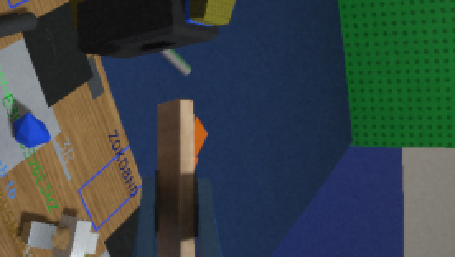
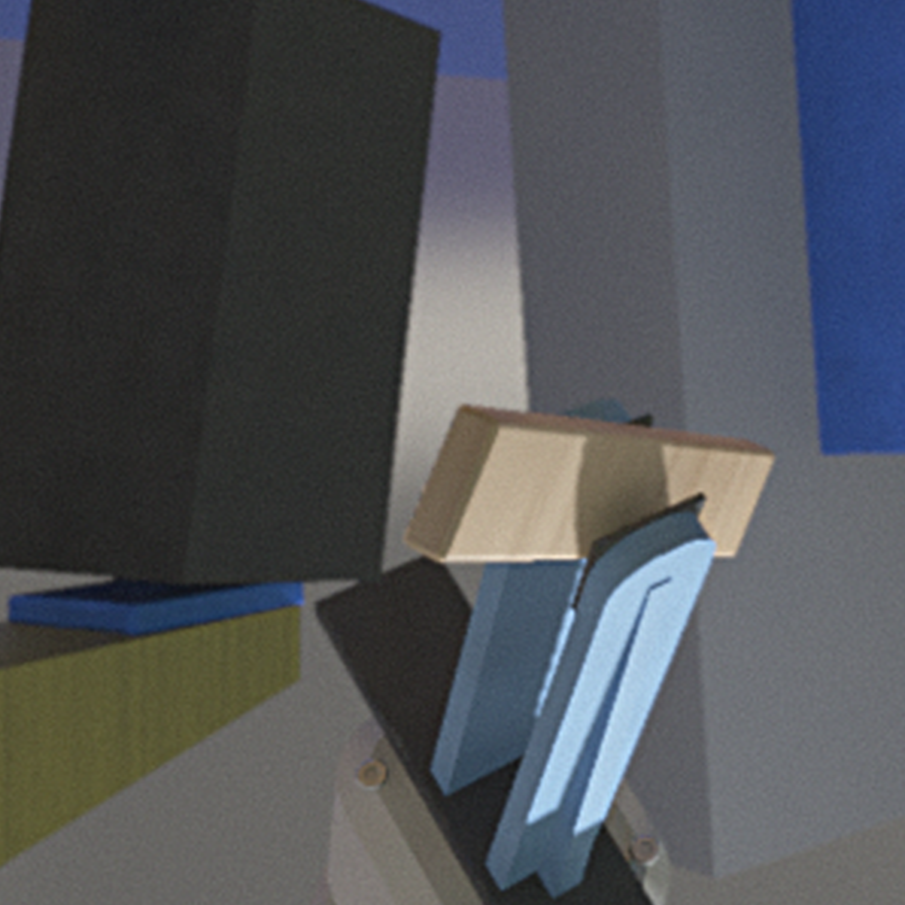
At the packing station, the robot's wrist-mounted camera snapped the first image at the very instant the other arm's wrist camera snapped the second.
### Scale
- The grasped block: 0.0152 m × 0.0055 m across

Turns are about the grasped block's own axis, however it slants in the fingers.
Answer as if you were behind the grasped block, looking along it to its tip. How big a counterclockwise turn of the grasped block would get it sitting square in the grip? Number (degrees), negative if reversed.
29.3
